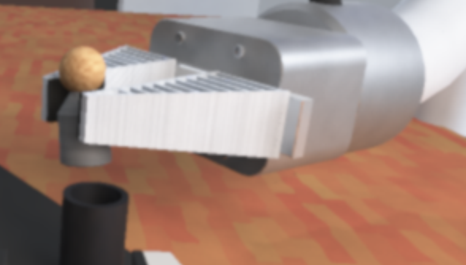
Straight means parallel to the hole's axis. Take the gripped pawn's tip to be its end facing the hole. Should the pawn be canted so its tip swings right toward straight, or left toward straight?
Left
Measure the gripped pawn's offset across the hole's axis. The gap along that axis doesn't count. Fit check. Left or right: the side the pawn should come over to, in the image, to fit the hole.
Right
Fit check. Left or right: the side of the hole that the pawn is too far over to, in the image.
Left
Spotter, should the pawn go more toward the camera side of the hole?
Yes
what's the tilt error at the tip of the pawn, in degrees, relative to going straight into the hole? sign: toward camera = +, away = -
+9°
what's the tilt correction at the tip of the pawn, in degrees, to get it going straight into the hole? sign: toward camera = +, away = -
-9°
